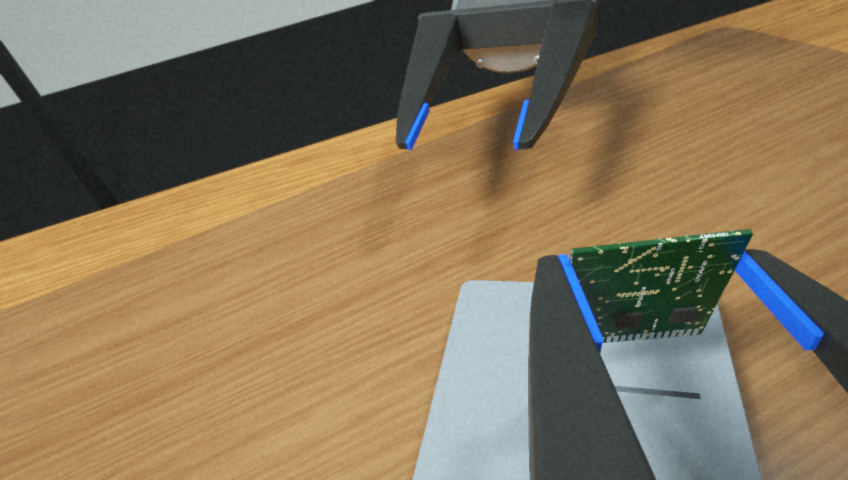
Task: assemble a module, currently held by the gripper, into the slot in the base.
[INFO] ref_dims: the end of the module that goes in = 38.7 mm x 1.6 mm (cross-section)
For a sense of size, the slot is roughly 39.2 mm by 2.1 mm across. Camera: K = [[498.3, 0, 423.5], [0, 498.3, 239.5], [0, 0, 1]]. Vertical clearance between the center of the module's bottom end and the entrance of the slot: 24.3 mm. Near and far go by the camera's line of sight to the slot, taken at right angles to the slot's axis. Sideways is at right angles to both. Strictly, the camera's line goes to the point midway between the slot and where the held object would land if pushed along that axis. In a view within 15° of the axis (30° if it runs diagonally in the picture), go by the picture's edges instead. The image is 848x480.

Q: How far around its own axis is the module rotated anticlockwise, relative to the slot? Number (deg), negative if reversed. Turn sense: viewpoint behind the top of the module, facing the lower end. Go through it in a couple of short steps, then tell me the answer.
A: Across its lower end, its midline runs from [563, 344] to [700, 332]
Matched to the slot, that would run from [562, 331] to [703, 345]
So it's rolled about 13° anticlockwise
Final answer: 13
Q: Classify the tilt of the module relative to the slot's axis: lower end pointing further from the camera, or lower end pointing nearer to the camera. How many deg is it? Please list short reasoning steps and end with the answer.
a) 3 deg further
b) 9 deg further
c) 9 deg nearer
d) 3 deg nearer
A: If it were straight, the module would be seen about 39° from end-on
It's seen about 30° from end-on
Its top leans 39 - 30 = 9° nearer to the camera, so its lower end points further from the camera
Final answer: b
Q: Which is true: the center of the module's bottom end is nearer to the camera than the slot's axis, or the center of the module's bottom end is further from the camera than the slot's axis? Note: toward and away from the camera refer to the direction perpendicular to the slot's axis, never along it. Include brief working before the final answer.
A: Lower end at [630, 338], slot at [631, 390]
Gap along the axis ≈ 24.3 mm
Pushed straight in, it lands at [625, 385]
Its miss has a component of 2.7 px further from the camera
Scale that way ≈ 2.64 px/mm
Offset = 2.7 / 2.64 = 1.0 mm
Final answer: Further
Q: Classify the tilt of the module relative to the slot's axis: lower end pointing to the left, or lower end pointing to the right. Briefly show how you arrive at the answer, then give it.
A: Lower end at [630, 338]
30 mm back along its center line: [648, 280]
If it were straight, that would be at [638, 264]
The difference has a component of 11.5 px to the right
At about 4.35 px/mm, that's 11.5 / 4.35 = 2.6 mm
Its top leans asin(2.6 / 30) = 5° that way, so its lower end points to the left
Final answer: Left
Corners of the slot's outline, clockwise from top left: [568, 381], [699, 393], [701, 399], [568, 386]
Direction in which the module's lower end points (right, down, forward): [0.17, 0.63, 0.76]
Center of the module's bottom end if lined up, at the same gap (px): [637, 342]
